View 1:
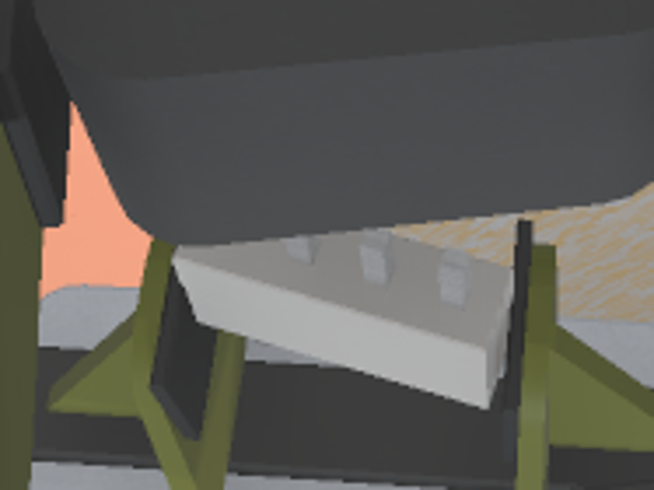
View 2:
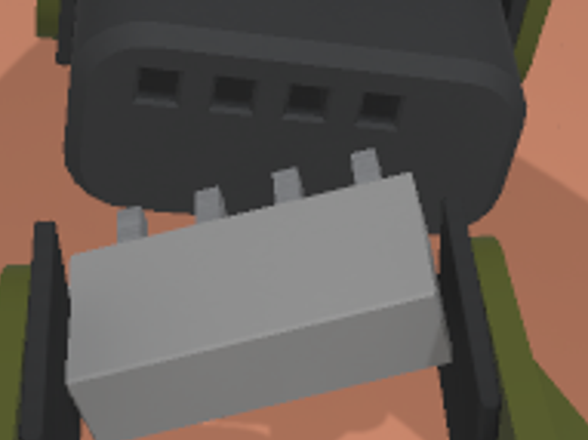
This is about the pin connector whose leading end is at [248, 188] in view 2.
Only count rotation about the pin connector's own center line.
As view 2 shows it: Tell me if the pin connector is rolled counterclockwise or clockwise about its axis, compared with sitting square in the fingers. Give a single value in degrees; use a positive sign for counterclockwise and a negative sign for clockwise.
+13
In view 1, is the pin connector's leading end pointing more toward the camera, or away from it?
Toward
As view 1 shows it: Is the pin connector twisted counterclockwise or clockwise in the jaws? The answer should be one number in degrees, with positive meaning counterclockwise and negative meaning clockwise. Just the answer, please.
-13
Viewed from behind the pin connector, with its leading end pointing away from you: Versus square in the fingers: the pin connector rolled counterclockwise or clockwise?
Counterclockwise
